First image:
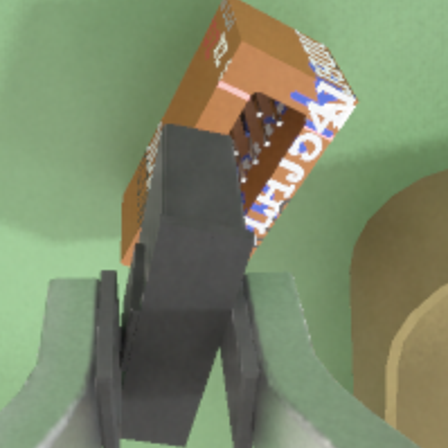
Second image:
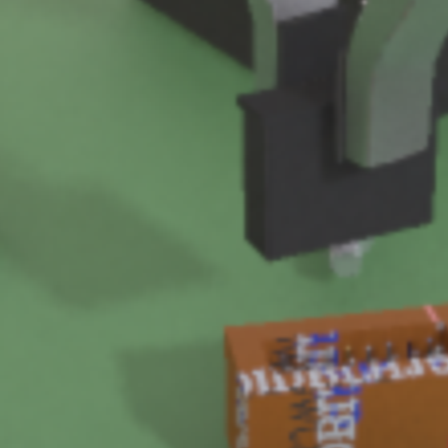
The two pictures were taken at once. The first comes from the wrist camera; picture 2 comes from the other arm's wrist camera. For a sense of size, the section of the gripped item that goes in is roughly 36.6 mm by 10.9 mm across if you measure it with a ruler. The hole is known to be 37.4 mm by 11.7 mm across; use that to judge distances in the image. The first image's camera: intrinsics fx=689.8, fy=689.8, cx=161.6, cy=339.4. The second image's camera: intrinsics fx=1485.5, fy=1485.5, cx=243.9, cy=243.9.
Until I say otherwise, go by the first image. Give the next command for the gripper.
Twist the gripped item 15 degrees clockwise, as seen from its back end. Shift the gripped item 10.8 mm right and 5.2 mm farther from the camera. Then guide it straight in.

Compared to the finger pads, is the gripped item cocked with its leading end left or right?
Right

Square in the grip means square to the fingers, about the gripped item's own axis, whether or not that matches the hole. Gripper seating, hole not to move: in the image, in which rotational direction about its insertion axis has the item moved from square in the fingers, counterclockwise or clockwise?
Clockwise

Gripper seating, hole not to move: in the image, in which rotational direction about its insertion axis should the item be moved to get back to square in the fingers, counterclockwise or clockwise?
Counterclockwise
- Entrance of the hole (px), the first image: (229, 189)
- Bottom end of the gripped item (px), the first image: (173, 231)
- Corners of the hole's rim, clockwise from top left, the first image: (254, 89), (310, 117), (209, 271), (159, 251)
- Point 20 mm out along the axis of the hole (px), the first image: (241, 249)
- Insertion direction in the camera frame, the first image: [-0.03, -0.67, 0.74]
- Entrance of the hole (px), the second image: (360, 347)
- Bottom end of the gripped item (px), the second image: (339, 231)
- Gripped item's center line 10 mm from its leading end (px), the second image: (340, 185)
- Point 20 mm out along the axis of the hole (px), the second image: (364, 258)
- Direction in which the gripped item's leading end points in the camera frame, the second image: [0.01, 0.88, 0.47]
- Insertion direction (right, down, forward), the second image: [0.00, 0.86, 0.50]
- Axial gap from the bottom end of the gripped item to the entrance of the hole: 19.3 mm
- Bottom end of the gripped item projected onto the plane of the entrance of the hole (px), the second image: (336, 315)
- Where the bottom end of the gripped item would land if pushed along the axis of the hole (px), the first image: (169, 173)
